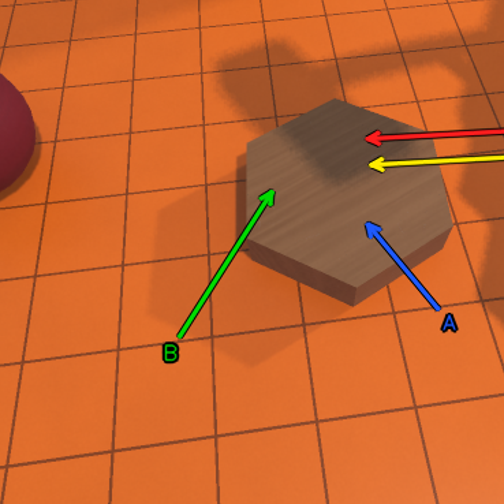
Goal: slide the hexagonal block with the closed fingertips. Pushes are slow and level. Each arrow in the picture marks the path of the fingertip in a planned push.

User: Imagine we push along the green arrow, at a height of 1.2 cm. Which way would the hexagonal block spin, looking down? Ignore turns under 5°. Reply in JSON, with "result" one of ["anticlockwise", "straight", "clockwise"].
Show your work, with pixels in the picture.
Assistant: The push goes from (179, 336) to (271, 192).
In the picture, it goes mostly up.
The center of mass is at (343, 195). Projected to the push's height, it's at (343, 189).
The push's line passes left of the center of mass.
Pushing up, left of the center of mass, turns it clockwise.
Answer: {"result": "clockwise"}
